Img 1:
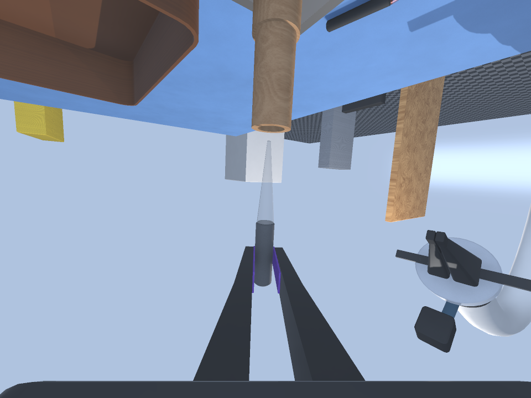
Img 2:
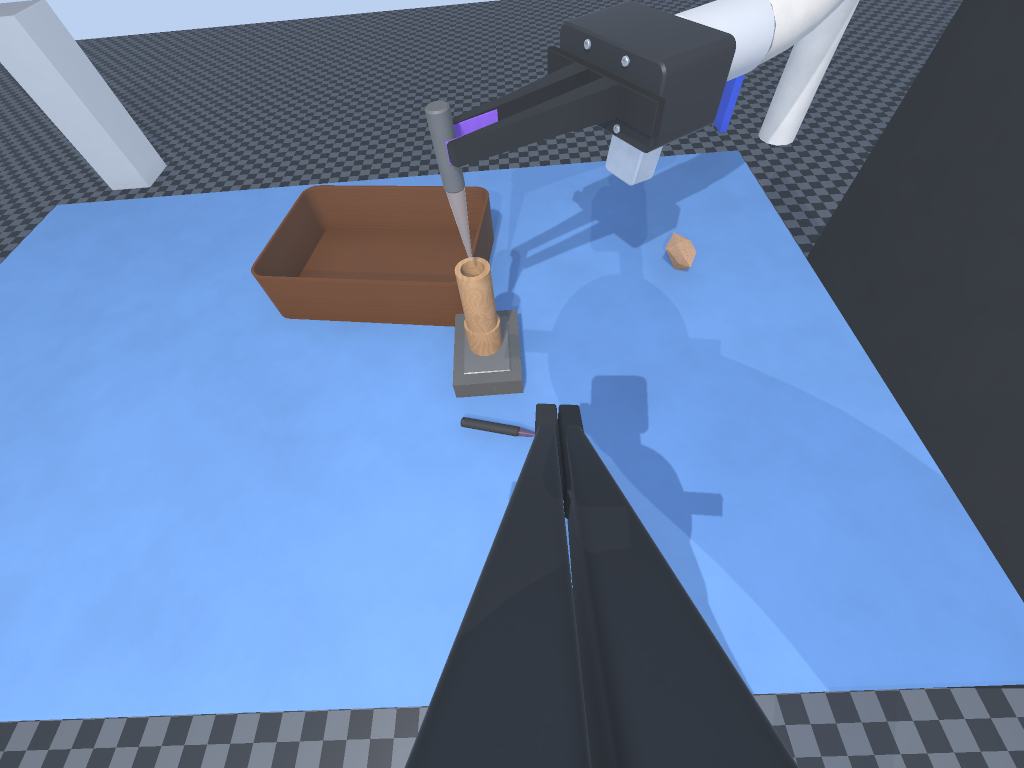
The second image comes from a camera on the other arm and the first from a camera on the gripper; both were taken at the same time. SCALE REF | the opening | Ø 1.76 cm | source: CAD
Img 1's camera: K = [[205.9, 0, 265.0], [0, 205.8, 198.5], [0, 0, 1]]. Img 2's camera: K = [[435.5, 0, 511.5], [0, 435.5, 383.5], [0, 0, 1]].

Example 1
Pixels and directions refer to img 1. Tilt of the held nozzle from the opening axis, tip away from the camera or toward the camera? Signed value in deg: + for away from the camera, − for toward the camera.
-2
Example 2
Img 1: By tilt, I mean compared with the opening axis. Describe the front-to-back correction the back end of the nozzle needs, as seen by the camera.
Leaning toward the camera
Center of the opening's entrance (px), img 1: (271, 128)
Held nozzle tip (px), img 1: (269, 141)
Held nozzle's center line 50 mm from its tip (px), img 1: (265, 215)
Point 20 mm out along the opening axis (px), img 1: (269, 160)
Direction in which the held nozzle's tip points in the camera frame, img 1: [0.05, -0.99, -0.16]
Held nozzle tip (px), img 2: (470, 259)
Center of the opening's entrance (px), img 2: (472, 268)
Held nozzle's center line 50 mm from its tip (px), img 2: (456, 194)
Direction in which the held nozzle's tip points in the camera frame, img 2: [0.09, 0.54, 0.83]
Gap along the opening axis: 7.8 mm
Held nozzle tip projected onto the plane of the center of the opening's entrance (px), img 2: (472, 267)
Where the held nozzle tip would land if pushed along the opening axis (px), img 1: (269, 128)
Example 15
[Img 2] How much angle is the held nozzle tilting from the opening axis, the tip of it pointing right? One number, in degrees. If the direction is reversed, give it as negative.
2
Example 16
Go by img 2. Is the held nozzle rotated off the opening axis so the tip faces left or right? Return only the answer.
Right
